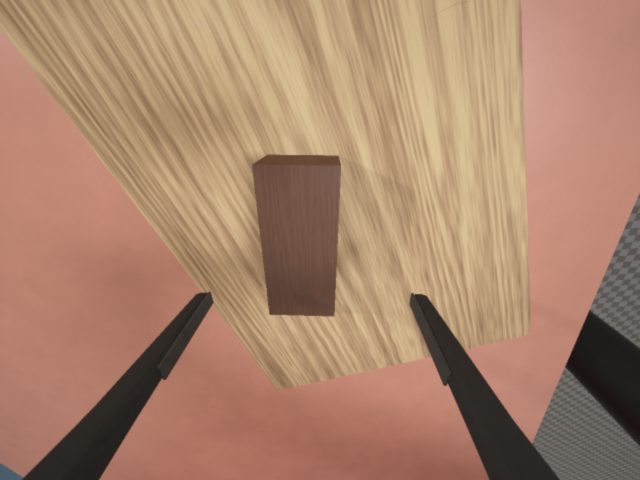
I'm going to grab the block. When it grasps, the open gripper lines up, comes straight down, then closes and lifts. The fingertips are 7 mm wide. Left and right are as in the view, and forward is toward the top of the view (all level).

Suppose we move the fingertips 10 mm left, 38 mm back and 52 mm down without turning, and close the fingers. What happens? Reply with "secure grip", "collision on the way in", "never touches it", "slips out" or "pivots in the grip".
secure grip
